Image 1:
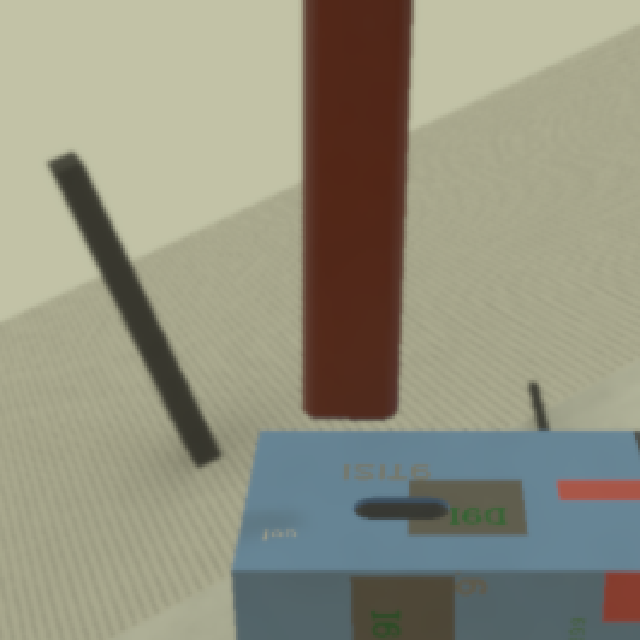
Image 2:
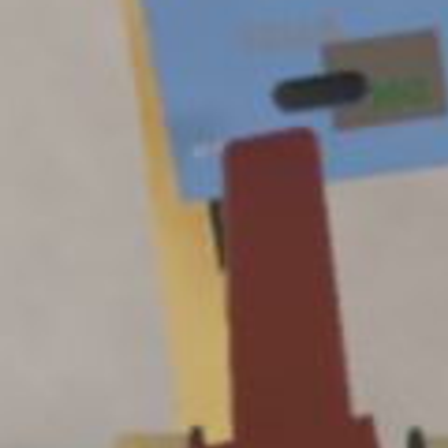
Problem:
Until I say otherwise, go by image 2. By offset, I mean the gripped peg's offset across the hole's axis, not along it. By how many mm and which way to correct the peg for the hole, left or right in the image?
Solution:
4.4 mm right

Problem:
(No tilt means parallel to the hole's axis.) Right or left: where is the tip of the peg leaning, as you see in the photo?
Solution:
left
